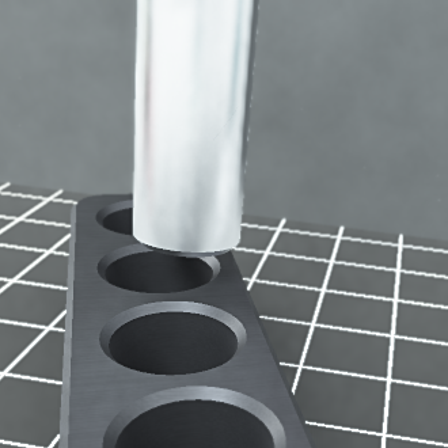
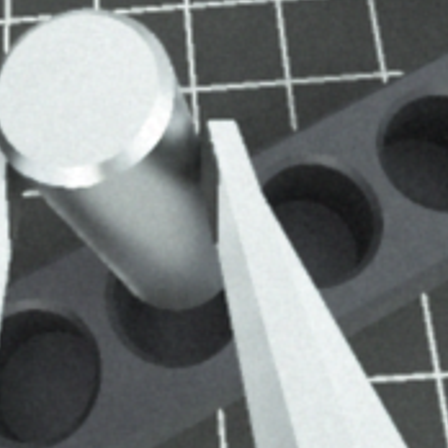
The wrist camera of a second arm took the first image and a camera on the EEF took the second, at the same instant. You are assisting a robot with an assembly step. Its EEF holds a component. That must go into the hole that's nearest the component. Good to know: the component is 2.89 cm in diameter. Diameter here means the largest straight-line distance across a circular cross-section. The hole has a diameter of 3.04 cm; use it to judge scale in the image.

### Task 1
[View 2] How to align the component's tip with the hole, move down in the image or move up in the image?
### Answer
Down
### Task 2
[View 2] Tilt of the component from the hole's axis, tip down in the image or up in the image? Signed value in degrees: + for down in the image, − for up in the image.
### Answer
+1
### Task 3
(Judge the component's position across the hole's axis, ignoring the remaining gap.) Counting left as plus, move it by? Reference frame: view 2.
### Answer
1.3 mm
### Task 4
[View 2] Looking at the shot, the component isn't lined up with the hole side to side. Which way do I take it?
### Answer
Left
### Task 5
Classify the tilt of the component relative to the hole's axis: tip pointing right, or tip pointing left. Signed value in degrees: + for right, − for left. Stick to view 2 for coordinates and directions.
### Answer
+6
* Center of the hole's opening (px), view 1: (159, 265)
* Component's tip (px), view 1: (186, 242)
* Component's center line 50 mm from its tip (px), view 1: (196, 47)
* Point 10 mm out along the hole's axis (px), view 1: (158, 233)
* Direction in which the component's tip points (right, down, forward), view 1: [-0.11, 0.91, 0.39]
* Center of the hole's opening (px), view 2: (175, 294)
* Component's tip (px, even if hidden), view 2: (178, 249)
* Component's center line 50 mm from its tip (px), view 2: (137, 185)
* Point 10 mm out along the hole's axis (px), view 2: (173, 285)
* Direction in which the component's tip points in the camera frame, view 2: [0.18, 0.44, 0.88]
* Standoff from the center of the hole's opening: 9.1 mm
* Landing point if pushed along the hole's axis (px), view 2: (179, 258)
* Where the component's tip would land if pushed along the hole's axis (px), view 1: (186, 272)
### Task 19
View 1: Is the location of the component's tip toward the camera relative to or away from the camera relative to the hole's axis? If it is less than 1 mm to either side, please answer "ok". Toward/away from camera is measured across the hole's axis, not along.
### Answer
Toward
